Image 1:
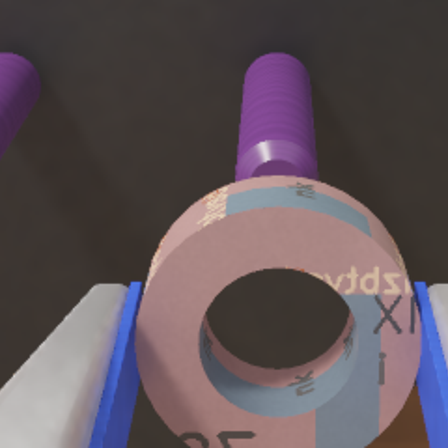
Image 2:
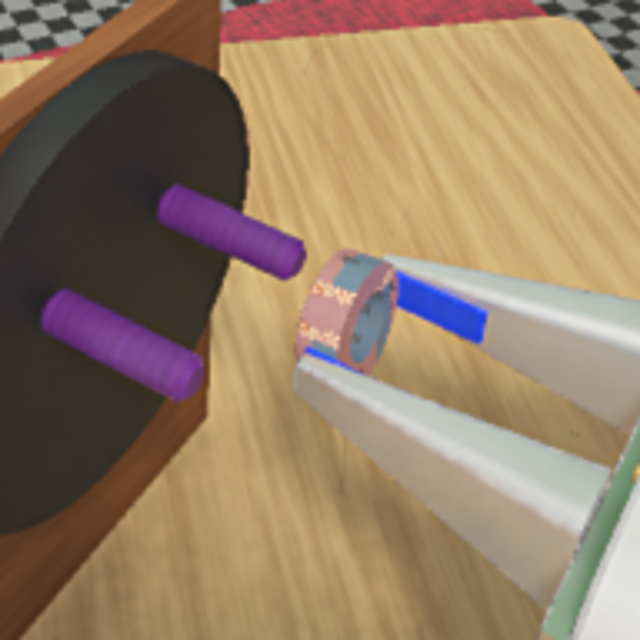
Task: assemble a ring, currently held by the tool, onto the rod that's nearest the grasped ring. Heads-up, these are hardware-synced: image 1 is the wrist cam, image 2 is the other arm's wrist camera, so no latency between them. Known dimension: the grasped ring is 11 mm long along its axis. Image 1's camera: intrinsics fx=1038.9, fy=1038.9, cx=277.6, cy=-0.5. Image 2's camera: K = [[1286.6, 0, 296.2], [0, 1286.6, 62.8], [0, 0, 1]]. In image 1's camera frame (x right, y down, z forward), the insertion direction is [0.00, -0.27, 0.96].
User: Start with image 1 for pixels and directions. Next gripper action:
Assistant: Swing the ring's rear end 6.1 degrees away from the viewer, pivoting on its leading end. Shift the ring 12.1 mm toward the viewer. Then guide it straight on.
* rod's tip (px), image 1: (276, 184)
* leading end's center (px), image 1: (277, 301)
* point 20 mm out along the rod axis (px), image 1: (276, 258)
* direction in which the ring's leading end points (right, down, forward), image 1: [-0.01, -0.16, 0.99]
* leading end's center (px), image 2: (328, 312)
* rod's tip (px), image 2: (299, 263)
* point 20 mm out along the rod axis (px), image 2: (368, 295)
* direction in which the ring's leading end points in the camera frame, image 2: [-0.86, -0.24, 0.44]
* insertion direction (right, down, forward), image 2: [-0.86, -0.33, 0.39]
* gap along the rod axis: 9.6 mm
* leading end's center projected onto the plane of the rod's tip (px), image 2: (296, 297)
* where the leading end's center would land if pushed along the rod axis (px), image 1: (277, 263)

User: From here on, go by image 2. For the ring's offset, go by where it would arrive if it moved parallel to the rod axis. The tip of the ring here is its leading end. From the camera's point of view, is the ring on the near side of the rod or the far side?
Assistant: The far side.

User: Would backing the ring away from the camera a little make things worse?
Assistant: Yes
